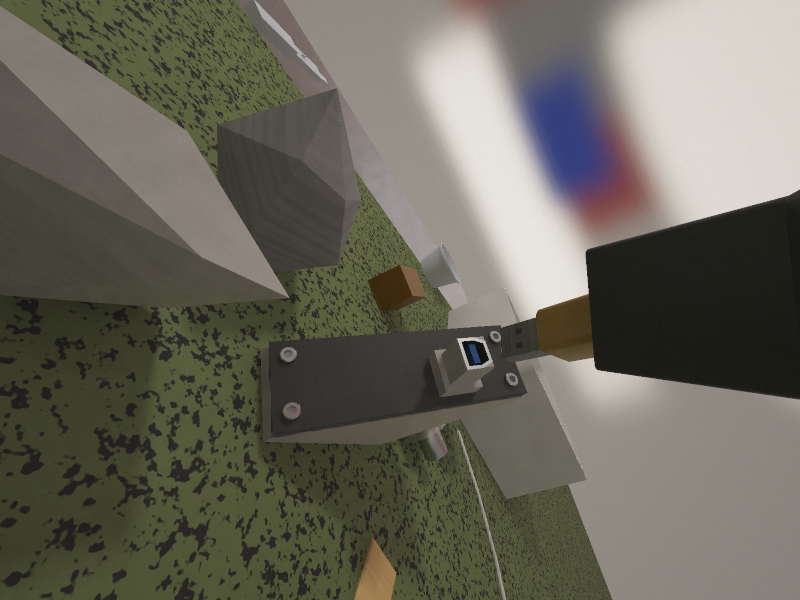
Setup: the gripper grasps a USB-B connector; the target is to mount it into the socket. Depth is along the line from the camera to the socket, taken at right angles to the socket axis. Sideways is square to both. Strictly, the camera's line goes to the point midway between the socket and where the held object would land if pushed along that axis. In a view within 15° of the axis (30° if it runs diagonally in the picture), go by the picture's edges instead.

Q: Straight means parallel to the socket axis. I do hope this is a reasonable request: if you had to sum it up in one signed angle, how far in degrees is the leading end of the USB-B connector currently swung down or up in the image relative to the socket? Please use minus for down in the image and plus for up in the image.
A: +20°
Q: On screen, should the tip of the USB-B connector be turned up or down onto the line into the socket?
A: down
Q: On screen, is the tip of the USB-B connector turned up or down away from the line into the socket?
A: up
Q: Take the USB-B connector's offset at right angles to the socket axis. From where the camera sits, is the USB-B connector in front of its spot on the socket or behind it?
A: in front
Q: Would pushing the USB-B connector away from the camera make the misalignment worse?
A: No
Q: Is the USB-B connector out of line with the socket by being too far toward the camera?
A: Yes
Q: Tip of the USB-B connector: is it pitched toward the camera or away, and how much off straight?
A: Toward, 8°
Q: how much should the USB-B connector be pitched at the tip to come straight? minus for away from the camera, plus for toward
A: -8°
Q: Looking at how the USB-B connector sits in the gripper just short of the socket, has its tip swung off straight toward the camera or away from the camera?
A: Its tip has swung 8° toward the camera.
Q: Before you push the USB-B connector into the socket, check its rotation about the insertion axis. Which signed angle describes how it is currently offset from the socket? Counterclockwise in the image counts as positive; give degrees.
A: -14°
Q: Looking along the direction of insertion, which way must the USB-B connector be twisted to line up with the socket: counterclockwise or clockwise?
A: counterclockwise
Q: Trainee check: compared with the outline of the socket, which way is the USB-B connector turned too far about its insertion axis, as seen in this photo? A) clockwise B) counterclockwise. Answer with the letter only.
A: A
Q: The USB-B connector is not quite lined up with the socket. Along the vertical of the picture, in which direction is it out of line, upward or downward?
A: Downward
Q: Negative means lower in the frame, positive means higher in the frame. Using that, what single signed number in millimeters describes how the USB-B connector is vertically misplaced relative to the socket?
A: -5 mm
